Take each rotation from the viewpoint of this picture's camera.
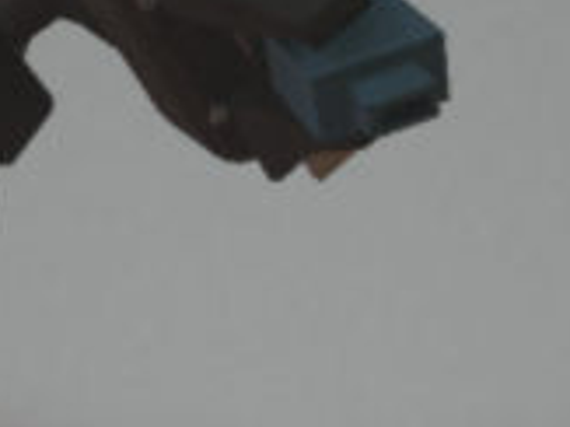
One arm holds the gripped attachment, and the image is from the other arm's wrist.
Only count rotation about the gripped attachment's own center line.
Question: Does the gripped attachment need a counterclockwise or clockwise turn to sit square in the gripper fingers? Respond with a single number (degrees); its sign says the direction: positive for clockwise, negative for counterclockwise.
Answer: -17
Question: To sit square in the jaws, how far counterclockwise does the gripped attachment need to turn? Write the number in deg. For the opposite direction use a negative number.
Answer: 17
